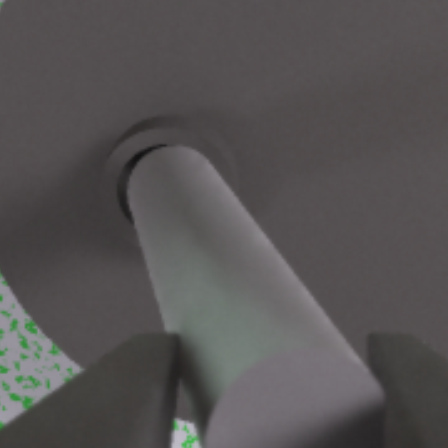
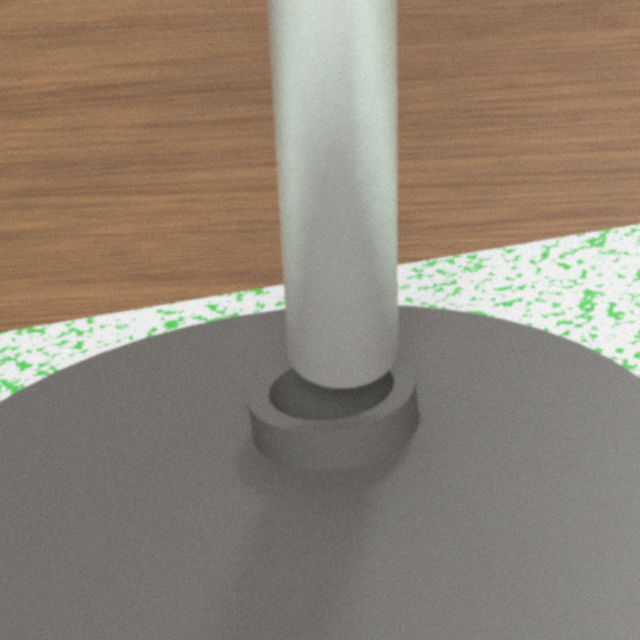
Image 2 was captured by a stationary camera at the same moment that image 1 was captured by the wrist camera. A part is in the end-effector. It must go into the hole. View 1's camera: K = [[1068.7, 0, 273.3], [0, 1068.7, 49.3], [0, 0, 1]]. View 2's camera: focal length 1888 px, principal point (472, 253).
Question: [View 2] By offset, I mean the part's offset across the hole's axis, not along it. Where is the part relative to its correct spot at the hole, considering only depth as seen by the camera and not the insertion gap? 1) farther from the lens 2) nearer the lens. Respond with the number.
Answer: 2
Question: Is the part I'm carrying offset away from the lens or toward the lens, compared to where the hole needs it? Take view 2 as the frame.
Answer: It's offset toward the lens.
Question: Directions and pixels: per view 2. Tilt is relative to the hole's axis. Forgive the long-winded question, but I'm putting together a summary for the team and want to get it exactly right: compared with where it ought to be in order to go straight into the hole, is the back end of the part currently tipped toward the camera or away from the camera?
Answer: Toward
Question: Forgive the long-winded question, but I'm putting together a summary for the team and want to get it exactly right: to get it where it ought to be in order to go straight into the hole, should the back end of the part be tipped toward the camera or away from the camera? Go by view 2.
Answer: Away
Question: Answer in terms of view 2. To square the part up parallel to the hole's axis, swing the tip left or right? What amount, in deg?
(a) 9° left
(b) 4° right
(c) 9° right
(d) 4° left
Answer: b
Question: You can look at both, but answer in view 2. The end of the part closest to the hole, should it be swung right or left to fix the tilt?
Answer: It should be swung right.
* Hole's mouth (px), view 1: (167, 192)
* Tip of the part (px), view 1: (173, 190)
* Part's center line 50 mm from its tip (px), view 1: (216, 276)
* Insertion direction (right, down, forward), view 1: [0.01, -0.28, 0.96]
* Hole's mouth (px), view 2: (331, 387)
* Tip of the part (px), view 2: (342, 348)
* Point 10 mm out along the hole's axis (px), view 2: (323, 325)
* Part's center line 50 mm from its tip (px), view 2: (334, 54)
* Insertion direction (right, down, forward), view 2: [0.08, 0.89, 0.44]
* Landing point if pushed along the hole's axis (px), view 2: (349, 397)
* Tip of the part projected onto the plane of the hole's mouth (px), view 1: (178, 172)
